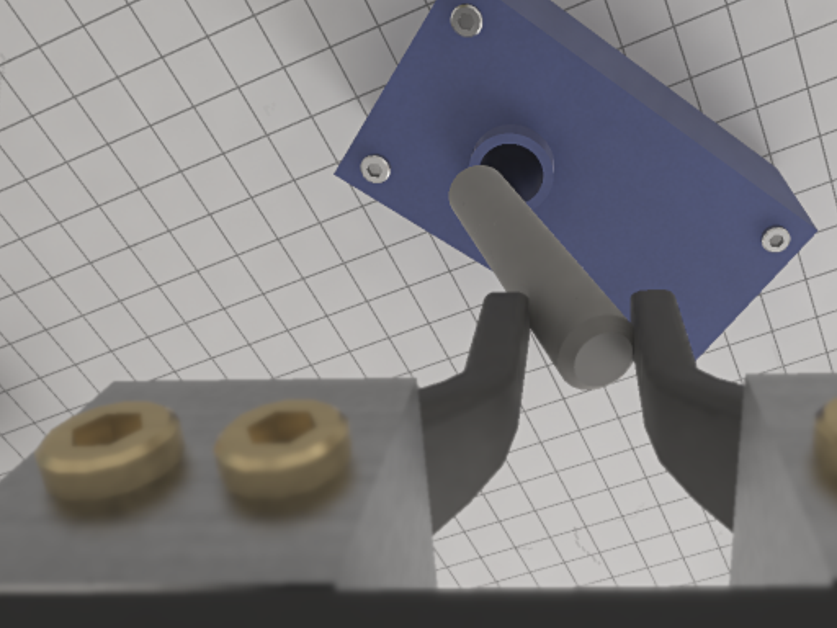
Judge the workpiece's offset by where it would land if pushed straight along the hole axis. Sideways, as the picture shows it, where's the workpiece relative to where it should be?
Too far left

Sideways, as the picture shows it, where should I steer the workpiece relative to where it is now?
Further right

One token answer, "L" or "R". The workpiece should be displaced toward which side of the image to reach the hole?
R

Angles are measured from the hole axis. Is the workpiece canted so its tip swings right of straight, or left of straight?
Left

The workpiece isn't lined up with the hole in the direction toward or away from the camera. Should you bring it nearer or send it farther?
Farther

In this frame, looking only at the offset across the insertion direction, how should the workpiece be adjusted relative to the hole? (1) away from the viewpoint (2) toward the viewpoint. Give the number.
1
